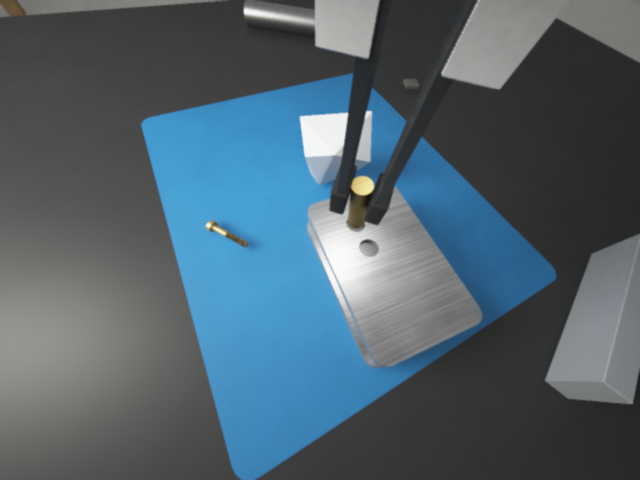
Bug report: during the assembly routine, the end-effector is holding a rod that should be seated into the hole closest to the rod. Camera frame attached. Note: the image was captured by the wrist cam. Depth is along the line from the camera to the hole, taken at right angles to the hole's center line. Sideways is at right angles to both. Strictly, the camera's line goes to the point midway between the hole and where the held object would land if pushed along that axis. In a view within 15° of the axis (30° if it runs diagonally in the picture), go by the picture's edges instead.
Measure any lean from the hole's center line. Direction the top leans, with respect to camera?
Toward the camera.

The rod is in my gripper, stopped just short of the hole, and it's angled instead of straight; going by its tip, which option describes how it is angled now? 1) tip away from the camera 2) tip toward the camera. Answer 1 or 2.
1

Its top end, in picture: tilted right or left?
left
